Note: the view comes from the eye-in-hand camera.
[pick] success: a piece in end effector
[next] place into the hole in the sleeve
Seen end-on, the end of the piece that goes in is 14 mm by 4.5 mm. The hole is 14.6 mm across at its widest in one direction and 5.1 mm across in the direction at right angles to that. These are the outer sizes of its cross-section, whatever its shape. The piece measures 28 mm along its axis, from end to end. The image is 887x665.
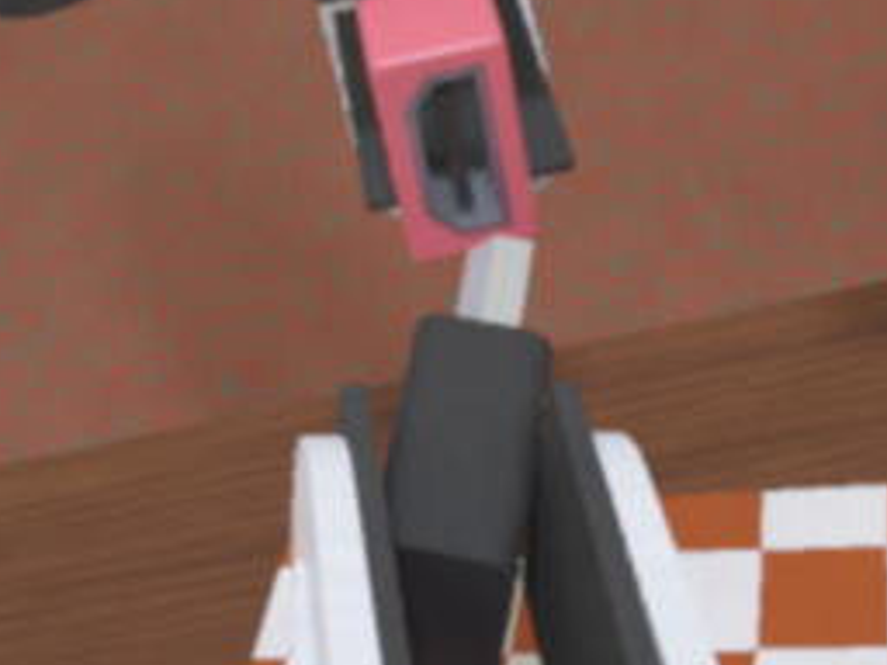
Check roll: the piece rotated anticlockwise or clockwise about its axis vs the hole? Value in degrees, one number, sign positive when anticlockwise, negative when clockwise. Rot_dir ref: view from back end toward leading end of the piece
-14

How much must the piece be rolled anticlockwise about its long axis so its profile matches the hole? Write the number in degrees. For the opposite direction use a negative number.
14

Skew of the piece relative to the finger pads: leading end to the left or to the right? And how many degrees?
Right, 16 deg

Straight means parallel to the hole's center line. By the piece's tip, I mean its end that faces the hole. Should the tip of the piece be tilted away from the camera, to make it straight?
Yes

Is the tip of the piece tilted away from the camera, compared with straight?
No

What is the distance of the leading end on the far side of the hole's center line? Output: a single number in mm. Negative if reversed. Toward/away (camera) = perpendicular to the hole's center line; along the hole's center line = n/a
4.7

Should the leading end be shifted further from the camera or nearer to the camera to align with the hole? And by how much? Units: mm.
Nearer, 4.7 mm

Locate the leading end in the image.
(493, 297)

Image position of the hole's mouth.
(457, 155)

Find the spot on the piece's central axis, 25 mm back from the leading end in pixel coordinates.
(442, 580)

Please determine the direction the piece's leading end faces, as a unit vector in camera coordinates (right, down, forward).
[0.24, -0.65, 0.72]

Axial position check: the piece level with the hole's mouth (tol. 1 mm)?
No

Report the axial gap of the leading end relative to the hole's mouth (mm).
12.1 mm

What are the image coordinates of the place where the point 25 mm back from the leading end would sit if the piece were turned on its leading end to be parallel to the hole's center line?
(557, 549)

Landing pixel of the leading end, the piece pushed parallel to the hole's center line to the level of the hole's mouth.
(469, 200)
